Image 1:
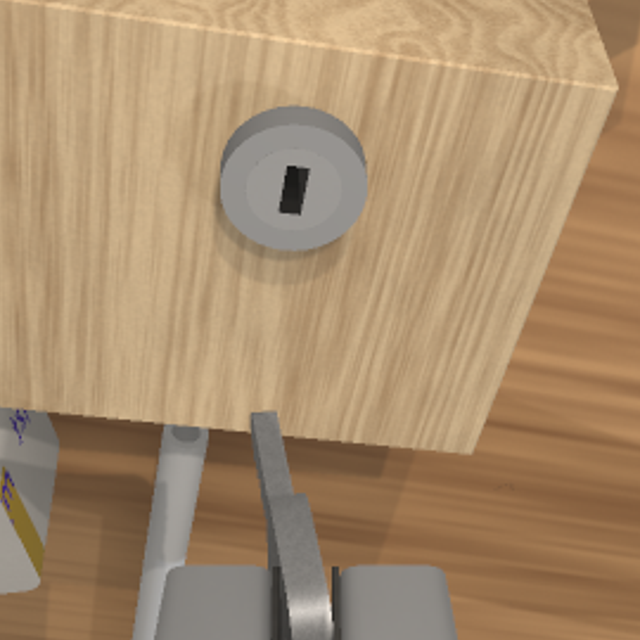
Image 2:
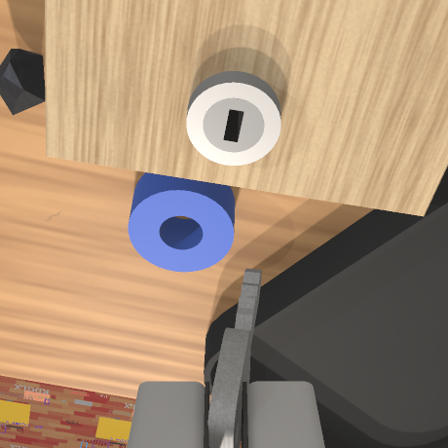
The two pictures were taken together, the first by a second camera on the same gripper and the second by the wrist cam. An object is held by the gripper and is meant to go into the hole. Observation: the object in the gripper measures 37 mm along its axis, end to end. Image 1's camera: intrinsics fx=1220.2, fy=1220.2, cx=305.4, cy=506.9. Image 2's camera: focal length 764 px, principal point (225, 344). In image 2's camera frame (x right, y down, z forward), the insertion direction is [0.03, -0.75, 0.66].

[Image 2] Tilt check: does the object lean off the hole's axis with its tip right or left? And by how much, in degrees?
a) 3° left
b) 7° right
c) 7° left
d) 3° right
b
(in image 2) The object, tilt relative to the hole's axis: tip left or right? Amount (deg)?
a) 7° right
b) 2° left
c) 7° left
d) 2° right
a
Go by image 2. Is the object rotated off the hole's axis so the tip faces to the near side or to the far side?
Near side
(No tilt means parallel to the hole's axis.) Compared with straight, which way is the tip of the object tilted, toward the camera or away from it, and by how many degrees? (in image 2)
Toward the camera, 3°
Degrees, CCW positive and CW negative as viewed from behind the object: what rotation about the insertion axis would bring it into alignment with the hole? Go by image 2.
-10°
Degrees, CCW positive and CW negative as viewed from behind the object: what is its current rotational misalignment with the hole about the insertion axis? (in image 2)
10°
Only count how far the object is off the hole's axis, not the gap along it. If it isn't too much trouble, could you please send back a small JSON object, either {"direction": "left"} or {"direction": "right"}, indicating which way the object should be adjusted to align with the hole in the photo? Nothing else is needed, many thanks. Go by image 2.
{"direction": "left"}
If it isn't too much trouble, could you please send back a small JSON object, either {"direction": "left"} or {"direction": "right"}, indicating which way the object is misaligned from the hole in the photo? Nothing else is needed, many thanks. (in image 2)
{"direction": "right"}
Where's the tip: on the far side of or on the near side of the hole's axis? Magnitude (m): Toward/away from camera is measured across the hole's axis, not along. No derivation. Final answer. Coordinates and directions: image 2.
0.0009 m to the far side
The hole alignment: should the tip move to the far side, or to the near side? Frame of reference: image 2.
Near side
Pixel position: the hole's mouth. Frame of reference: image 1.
(293, 190)
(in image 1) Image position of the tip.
(261, 419)
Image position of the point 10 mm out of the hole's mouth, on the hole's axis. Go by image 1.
(295, 234)
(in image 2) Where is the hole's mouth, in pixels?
(233, 126)
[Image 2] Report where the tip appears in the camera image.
(254, 273)
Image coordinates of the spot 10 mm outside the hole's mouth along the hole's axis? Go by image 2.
(232, 153)
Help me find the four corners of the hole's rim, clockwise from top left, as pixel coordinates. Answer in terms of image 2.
(229, 109), (244, 111), (237, 142), (223, 140)
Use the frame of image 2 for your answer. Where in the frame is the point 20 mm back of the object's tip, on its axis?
(237, 362)
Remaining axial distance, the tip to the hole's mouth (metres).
0.0452 m
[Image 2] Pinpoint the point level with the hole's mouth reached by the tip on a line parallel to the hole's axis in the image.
(254, 129)
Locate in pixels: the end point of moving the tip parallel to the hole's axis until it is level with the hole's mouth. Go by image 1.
(260, 185)
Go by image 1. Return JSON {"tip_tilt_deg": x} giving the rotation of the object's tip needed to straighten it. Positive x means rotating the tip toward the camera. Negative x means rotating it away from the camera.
{"tip_tilt_deg": 3}
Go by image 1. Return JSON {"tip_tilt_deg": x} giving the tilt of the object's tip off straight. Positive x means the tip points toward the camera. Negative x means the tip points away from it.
{"tip_tilt_deg": -3}
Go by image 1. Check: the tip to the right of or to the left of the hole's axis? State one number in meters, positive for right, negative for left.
-0.0046
